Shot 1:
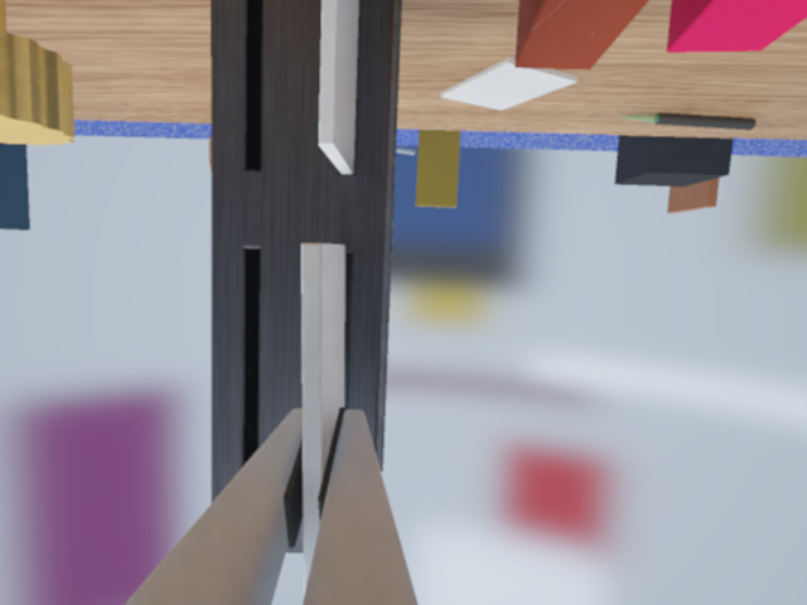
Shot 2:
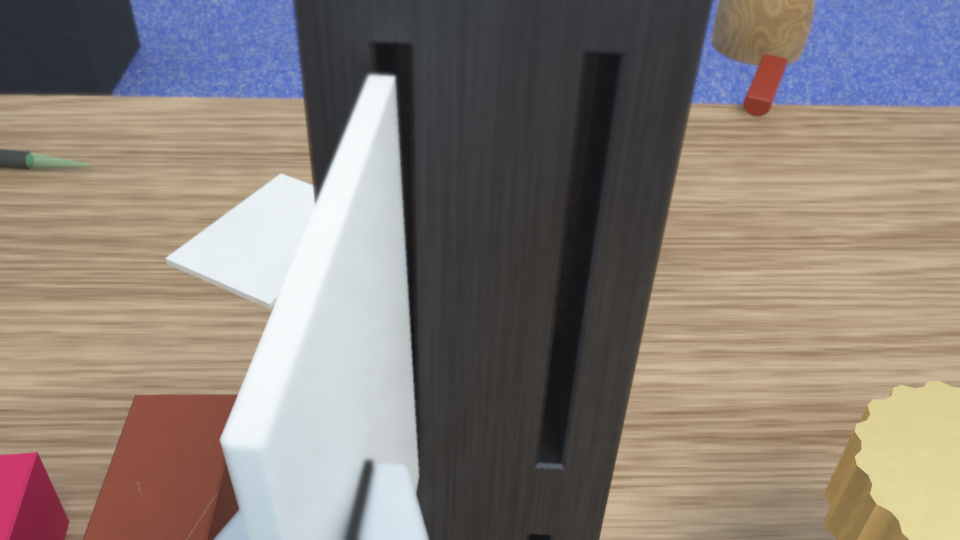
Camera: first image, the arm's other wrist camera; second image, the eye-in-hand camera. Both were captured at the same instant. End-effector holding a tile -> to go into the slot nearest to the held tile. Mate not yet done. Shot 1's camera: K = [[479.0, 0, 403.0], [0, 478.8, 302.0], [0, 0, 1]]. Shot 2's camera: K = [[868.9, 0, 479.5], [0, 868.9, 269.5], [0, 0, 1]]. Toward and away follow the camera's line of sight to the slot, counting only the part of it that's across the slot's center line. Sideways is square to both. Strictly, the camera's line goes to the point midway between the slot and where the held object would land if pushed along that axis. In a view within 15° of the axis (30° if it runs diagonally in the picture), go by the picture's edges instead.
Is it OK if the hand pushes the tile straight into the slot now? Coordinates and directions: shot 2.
No. Tilt the tile's tail end 3° right, pivoting on its leading end. Move the tile 1.9 mm toward the camera. Then slide it straight in.
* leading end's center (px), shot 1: (338, 381)
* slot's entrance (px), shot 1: (339, 388)
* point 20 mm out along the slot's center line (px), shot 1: (325, 419)
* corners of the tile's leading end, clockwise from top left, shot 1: (333, 245), (344, 245), (344, 508), (333, 509)
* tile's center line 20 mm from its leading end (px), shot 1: (330, 412)
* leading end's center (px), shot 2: (398, 312)
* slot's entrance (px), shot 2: (399, 292)
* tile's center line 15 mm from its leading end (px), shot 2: (375, 409)
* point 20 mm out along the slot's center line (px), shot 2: (377, 425)
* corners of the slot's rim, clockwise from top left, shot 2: (373, 45), (408, 47), (416, 459), (393, 458)
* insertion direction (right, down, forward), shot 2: [0.04, -0.64, 0.77]
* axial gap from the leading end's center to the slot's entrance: 1.3 mm
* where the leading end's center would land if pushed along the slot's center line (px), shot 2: (400, 305)
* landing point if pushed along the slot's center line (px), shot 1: (339, 380)
